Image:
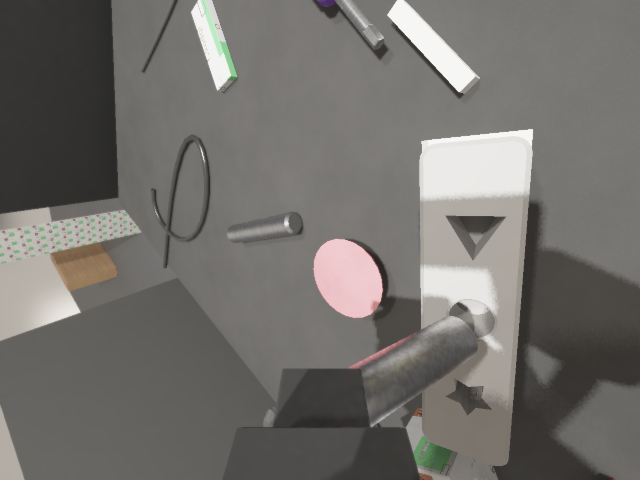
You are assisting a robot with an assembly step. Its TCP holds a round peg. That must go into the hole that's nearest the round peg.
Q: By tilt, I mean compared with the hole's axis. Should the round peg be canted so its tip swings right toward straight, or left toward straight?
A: Left
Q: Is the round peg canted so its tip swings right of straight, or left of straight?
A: Right
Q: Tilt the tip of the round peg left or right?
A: Left
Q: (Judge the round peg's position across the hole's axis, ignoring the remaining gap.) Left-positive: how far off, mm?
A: 3.3 mm
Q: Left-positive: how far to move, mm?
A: -3.3 mm
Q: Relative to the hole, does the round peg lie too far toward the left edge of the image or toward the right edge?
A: It lies too far toward the left edge.
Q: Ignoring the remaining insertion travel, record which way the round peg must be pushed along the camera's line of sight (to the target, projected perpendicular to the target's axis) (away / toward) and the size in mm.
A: Toward, 2.3 mm
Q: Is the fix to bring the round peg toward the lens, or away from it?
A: Toward the lens, 2.3 mm.
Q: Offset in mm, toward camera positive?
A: -2.3 mm
